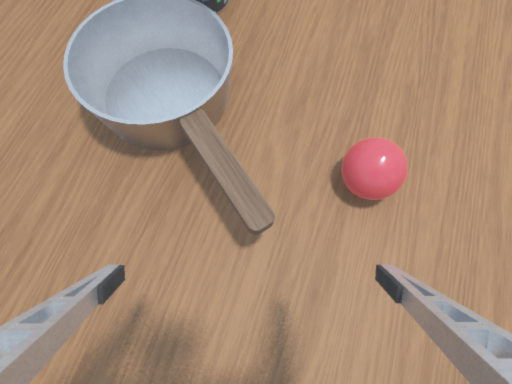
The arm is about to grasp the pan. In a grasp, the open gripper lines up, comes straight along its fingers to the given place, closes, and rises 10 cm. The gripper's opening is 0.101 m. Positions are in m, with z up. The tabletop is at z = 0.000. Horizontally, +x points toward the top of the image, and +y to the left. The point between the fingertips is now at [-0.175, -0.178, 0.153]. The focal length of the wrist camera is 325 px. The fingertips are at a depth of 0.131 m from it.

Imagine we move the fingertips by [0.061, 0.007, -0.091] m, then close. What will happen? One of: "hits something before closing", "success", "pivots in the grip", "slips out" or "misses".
misses

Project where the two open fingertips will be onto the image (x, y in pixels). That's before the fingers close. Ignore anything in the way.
[172, 202] and [311, 202]

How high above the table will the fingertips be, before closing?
0.063 m

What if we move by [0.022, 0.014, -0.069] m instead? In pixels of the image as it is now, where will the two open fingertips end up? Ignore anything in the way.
[147, 250] and [309, 250]
